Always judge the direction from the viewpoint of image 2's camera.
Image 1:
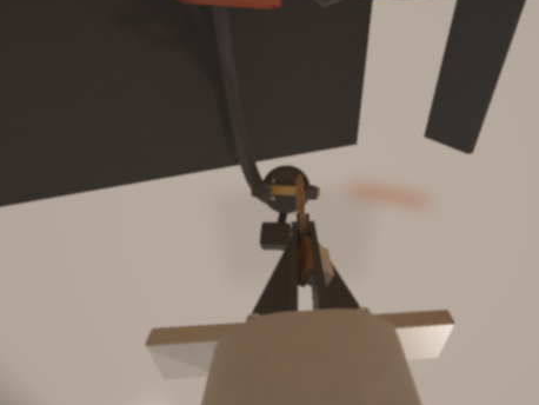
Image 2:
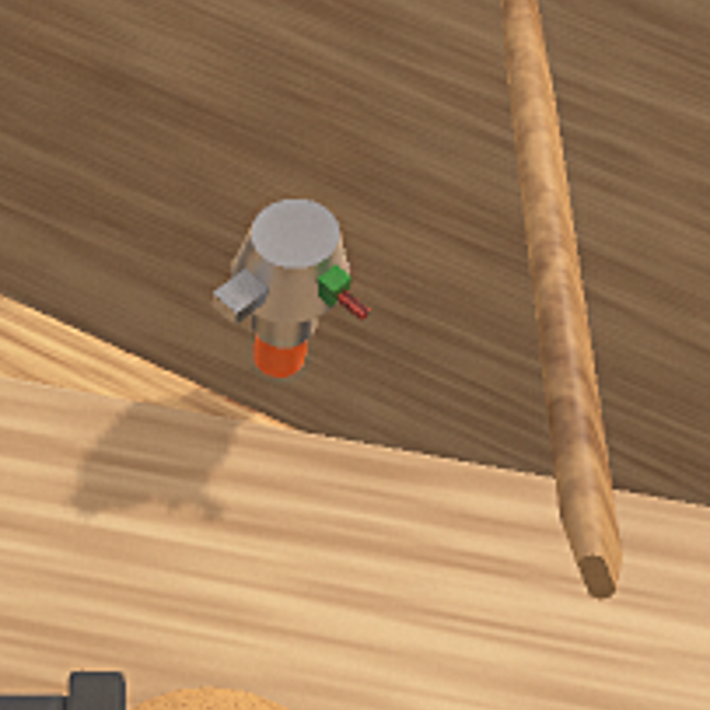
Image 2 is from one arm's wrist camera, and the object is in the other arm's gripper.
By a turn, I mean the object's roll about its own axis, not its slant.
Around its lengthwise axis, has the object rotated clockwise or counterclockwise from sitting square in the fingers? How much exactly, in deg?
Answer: counterclockwise, 26°
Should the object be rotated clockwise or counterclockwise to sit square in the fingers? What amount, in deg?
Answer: clockwise, 26°
